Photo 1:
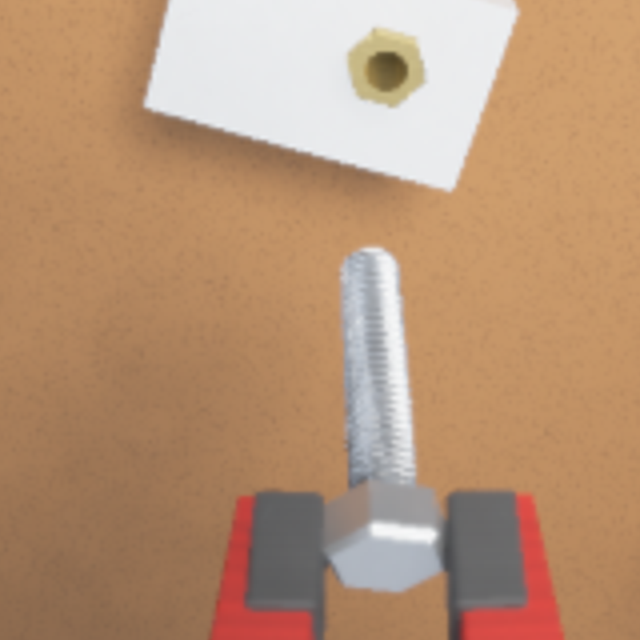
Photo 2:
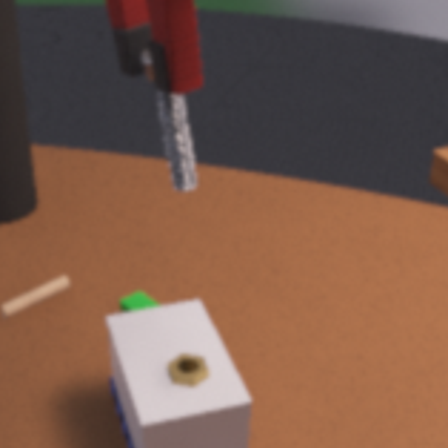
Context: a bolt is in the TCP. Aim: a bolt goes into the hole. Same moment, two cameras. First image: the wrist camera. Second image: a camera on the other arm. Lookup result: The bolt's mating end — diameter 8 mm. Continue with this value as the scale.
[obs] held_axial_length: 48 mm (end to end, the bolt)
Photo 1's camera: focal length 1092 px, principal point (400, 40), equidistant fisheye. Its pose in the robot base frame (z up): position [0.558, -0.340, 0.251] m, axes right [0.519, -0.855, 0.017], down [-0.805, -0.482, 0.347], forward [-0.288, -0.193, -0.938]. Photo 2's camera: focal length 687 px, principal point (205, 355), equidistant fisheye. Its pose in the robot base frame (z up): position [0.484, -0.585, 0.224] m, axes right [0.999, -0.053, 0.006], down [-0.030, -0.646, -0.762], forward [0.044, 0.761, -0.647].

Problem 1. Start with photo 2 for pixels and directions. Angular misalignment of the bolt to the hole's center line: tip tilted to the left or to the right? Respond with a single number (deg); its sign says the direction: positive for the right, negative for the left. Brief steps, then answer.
Tip at (184, 185)
30 mm back along its center line: (171, 104)
If it were straight, that would be at (184, 99)
The difference has a component of 12.5 px to the left
At about 3.27 px/mm, that's 12.5 / 3.27 = 3.8 mm
Its tail end leans asin(3.8 / 30) = 7° that way, so its tip points to the right
=> 7
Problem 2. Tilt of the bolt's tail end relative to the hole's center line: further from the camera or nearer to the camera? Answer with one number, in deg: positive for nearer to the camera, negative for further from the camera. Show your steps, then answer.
If it were straight, the bolt would be seen about 64° from end-on
It's seen about 57° from end-on
Its tail end leans 64 - 57 = 7° nearer to the camera, so its tip points further from the camera
=> 7
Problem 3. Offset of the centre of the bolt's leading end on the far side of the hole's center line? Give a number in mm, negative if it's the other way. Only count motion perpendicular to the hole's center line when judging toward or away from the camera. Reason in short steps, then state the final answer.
Photo 2: tip at (184, 185), hole at (187, 365)
Photo 1: tip at (369, 267), hole at (386, 71)
Let g be the gap along the axis, d the offset away from photo 2's camera, and s the offset to the right in photo 2
s ≈ -0.3 mm
In photo 2 it looks 59.0 mm out along the axis: 0.75 g + 0.66 d = 59.0
In photo 1 it looks -2.6 mm across the axis (right is positive): -0.84 d + 0.55 s = -2.6
Solving: g = 76.1 mm, d = 2.9 mm
=> 2.9
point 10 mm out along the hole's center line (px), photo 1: (386, 90)
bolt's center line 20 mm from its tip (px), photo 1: (375, 375)
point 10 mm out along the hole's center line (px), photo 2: (187, 345)
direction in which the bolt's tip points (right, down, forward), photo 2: [0.12, 0.66, 0.74]
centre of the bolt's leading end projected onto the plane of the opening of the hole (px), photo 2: (187, 360)
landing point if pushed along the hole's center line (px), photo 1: (373, 65)
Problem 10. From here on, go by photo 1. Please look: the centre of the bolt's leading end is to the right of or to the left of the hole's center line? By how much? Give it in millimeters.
left, 2.7 mm
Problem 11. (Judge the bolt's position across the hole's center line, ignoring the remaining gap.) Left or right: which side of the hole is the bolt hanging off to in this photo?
left
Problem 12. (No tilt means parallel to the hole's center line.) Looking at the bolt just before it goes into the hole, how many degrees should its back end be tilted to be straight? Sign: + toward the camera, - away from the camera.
+10°
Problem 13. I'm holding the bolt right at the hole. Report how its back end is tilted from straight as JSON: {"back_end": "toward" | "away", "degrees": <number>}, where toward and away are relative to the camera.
{"back_end": "away", "degrees": 10}
